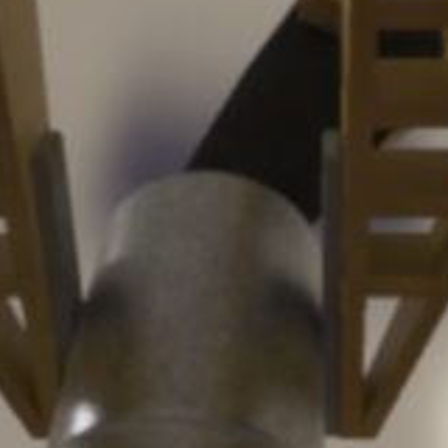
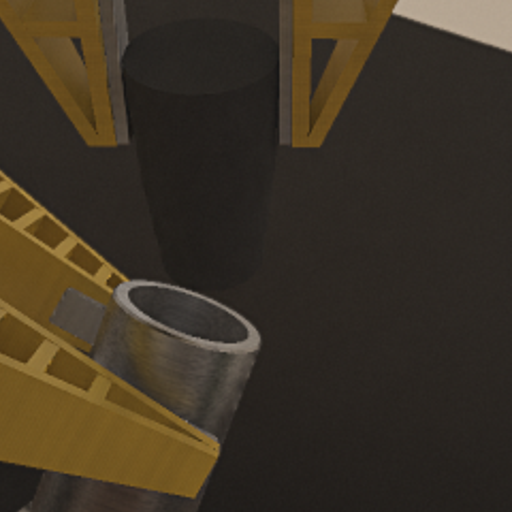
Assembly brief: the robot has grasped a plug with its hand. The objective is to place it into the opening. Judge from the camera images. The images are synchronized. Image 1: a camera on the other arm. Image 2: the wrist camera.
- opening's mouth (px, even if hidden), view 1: (210, 266)
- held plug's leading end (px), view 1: (231, 217)
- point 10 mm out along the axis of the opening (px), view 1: (216, 217)
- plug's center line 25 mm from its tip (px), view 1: (335, 79)
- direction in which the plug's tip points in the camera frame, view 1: [-0.50, 0.77, -0.40]
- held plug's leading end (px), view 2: (213, 254)
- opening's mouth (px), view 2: (189, 313)
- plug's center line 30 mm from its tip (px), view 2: (203, 88)
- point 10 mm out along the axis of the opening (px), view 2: (211, 253)
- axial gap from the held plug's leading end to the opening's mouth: 10.3 mm
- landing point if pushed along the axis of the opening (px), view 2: (189, 316)
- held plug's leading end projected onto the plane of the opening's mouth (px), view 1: (226, 268)

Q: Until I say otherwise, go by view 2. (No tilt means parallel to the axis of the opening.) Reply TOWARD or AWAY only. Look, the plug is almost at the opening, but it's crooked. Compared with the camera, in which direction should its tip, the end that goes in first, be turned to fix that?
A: TOWARD

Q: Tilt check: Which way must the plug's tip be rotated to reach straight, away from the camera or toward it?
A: The tip must be rotated 33° toward the camera.

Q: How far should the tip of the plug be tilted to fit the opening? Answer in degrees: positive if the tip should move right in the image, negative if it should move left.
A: -18°

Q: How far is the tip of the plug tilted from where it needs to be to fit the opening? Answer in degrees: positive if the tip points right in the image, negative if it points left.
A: +18°

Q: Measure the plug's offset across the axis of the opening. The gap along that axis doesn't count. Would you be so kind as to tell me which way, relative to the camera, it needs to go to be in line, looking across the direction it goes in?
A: Away from the camera
